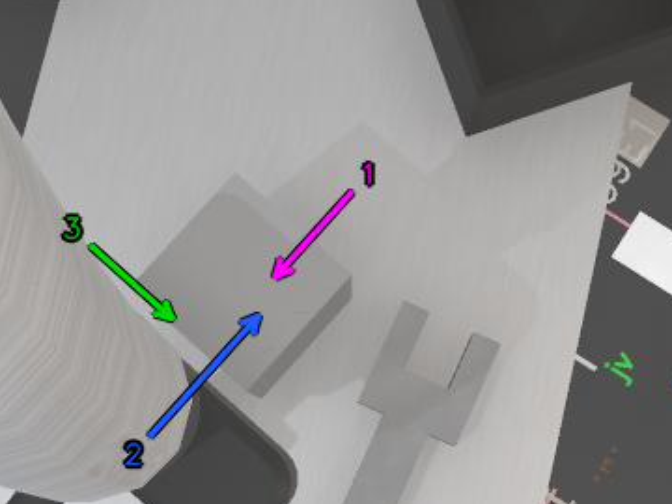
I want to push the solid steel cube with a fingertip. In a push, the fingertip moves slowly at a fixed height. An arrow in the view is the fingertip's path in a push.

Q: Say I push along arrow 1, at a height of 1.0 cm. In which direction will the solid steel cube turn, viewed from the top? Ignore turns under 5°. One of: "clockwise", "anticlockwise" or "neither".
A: neither
